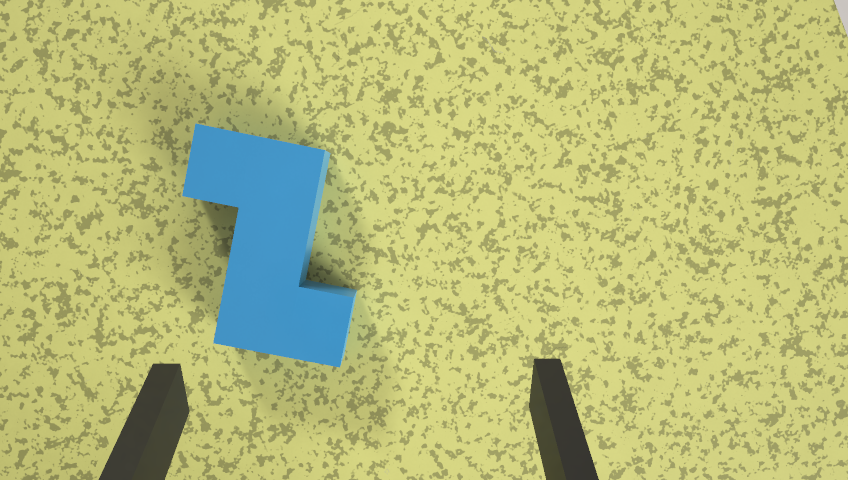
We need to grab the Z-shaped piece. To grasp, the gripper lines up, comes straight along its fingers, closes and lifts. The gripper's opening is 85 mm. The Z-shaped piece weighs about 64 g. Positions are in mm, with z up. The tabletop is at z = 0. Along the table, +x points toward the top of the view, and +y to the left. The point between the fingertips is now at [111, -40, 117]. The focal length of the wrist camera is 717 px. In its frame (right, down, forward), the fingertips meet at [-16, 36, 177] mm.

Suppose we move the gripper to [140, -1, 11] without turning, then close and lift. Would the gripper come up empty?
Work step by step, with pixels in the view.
Open fingertips: [161, 239] and [381, 237]
Their height above the table: 11 mm
Way in: clear.
The fingers overlap it by 15 mm from their tips.
Width at the pads: 31 mm
Once gripped, the pads press on it head-on.
Weight: about 64 g
Center of mass: [273, 245]
The pads can hold that.
Answer: No
